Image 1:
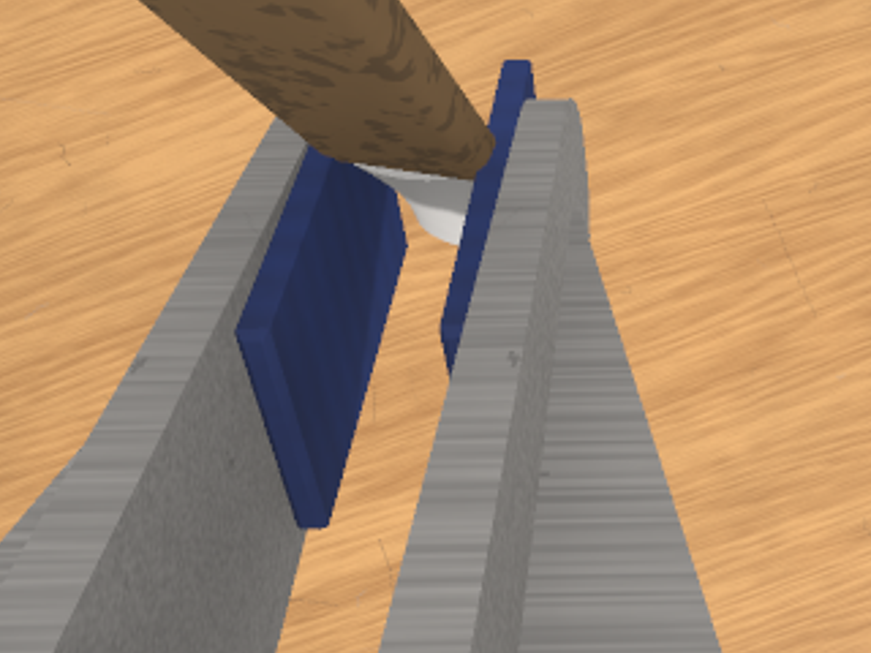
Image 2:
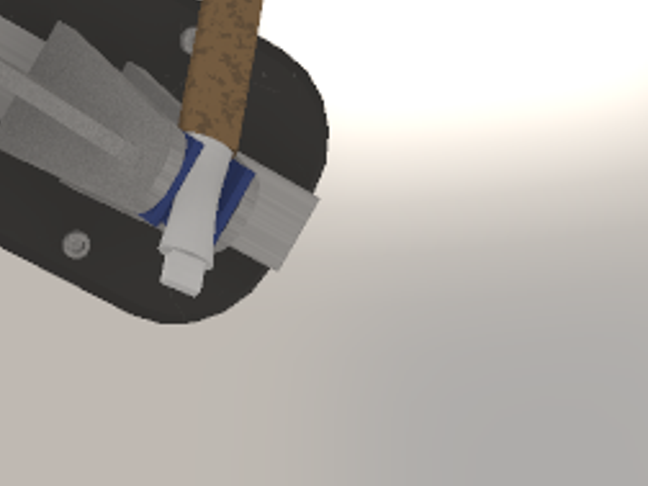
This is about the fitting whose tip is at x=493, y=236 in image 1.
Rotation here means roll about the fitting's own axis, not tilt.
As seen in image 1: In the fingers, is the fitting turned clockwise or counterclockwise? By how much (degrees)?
clockwise, 10°
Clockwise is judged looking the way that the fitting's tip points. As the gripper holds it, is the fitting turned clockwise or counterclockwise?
clockwise
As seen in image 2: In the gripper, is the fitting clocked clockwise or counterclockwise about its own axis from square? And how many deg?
counterclockwise, 10°
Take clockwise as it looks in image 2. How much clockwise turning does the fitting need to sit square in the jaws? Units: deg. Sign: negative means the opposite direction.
10
